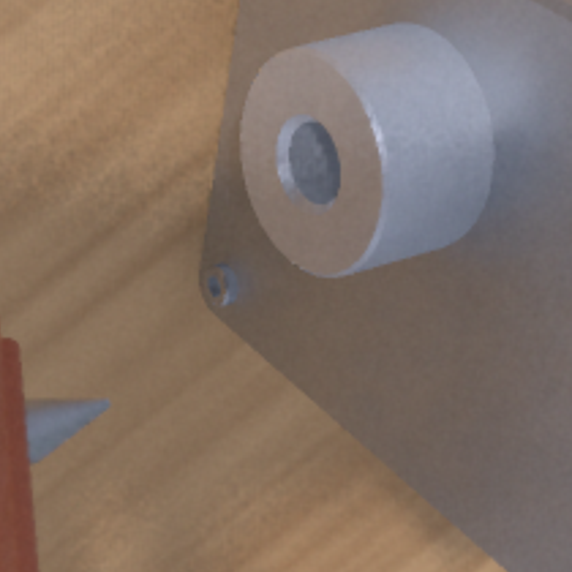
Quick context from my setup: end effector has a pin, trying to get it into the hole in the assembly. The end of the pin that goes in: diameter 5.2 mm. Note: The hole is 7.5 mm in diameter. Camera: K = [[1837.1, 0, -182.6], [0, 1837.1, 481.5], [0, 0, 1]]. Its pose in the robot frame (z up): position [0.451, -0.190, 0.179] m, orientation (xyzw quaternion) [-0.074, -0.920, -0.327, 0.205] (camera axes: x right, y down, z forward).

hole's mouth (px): (307, 165)
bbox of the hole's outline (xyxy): [281, 123, 334, 206]
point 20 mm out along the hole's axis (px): (115, 215)
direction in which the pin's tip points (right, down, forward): [0.88, -0.30, 0.37]
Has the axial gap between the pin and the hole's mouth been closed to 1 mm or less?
no
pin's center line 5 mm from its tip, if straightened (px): (53, 419)
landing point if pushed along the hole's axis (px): (399, 315)
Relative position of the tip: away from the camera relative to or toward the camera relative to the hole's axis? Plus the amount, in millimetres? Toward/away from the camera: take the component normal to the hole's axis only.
7.1 mm toward
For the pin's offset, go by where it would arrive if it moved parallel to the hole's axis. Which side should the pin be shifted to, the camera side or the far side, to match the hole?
The far side, 7.1 mm.
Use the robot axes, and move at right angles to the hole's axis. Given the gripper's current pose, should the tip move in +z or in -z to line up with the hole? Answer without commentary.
-z
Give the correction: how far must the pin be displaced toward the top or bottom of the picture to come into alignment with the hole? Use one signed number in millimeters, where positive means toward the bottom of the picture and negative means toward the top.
-14.7 mm
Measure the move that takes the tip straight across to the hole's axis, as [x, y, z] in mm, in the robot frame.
[0.0, -7.0, -14.8]
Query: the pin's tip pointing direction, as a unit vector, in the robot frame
[-1.00, 0.01, -0.06]
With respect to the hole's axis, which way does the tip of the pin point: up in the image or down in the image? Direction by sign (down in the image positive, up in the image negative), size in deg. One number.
-2
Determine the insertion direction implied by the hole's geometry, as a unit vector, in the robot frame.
[-1.00, 0.00, 0.00]
